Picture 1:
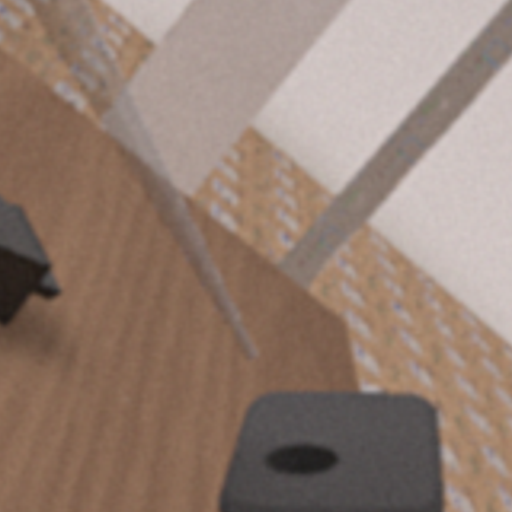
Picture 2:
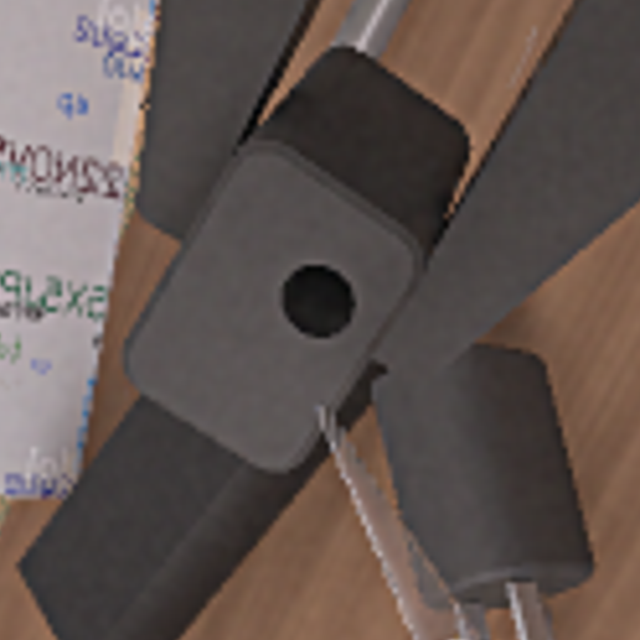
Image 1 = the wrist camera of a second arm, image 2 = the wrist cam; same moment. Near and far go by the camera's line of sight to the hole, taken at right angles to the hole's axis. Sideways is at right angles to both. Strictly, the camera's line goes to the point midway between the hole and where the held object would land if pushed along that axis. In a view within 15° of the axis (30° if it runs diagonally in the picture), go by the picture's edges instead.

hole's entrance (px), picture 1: [302, 459]
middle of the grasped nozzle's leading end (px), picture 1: [252, 357]
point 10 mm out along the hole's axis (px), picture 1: [300, 370]
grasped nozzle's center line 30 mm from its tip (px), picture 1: [109, 94]
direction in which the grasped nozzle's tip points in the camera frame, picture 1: [0.41, 0.78, 0.48]
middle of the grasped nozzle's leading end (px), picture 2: [320, 406]
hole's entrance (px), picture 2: [318, 301]
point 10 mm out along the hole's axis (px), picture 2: [301, 332]
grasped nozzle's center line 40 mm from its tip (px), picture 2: [434, 619]
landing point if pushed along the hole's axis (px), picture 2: [333, 376]
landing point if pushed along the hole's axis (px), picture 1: [255, 434]
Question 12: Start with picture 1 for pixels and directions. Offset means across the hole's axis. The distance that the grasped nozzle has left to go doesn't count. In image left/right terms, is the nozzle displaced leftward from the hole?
Yes
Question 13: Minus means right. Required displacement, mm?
-5 mm
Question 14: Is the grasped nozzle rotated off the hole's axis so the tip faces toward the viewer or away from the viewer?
away
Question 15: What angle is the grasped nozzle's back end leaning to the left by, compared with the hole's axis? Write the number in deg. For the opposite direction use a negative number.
24.5
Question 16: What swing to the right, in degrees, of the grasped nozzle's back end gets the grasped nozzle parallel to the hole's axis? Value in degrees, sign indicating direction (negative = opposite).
24.5
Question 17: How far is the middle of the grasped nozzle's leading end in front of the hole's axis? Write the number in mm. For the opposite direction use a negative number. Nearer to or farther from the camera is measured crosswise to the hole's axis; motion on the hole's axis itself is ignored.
-7
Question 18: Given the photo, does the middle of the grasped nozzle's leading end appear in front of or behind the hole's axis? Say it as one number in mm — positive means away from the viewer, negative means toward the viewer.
7
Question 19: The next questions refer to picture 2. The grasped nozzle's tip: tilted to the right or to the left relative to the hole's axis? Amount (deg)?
left, 24.5°
